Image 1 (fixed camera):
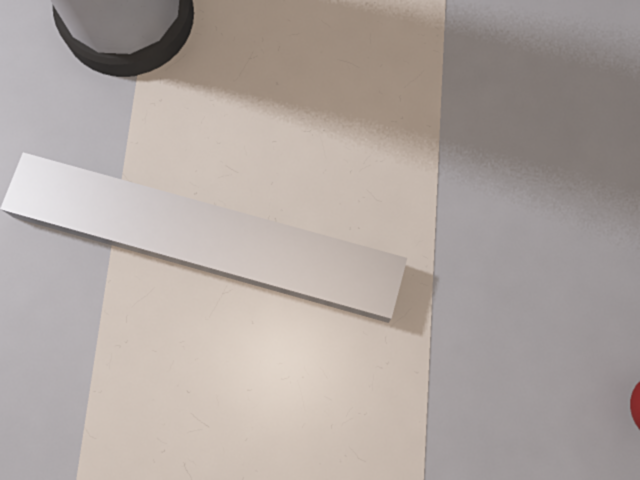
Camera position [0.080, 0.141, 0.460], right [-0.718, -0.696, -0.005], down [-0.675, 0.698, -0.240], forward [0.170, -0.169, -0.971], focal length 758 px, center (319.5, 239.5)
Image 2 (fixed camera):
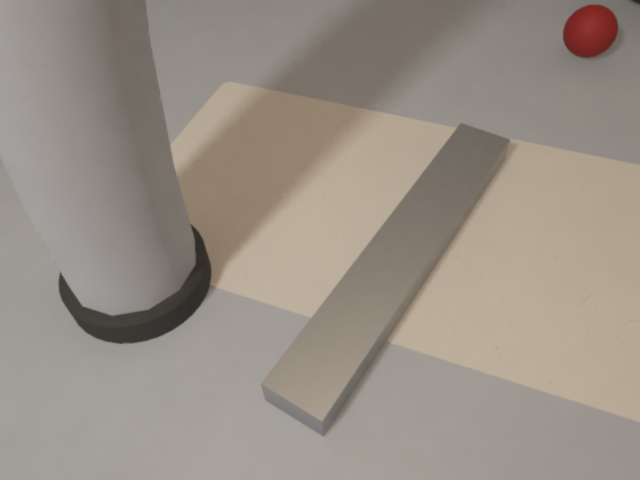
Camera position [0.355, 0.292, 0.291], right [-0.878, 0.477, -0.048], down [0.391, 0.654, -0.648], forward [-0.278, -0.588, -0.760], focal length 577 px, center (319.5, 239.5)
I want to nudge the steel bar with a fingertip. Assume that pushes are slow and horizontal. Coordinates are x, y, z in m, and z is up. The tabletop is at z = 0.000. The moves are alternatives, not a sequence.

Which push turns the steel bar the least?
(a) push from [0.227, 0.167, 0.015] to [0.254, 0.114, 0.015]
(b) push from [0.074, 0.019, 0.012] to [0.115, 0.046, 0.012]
(b)

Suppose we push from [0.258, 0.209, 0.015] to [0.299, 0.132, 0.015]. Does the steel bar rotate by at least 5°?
Yes.

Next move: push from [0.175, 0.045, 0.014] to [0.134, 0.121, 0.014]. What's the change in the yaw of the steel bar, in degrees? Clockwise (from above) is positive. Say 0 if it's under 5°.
29

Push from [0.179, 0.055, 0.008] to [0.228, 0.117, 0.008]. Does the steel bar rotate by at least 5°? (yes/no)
no

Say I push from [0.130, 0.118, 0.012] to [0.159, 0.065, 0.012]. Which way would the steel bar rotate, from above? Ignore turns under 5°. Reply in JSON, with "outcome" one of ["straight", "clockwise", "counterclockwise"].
{"outcome": "counterclockwise"}

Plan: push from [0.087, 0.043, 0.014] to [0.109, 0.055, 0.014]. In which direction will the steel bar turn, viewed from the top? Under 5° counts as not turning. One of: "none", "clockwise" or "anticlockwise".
none

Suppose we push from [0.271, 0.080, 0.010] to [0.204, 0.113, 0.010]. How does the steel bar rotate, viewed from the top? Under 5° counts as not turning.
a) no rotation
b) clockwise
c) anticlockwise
a

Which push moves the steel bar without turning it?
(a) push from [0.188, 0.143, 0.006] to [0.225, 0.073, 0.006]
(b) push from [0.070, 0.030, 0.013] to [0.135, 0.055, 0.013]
(b)

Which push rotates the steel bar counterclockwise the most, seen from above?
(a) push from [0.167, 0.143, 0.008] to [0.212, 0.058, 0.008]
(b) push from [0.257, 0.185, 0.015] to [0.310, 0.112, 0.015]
(a)

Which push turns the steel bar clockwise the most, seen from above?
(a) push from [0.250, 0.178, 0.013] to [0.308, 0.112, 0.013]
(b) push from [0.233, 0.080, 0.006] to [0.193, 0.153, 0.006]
(a)
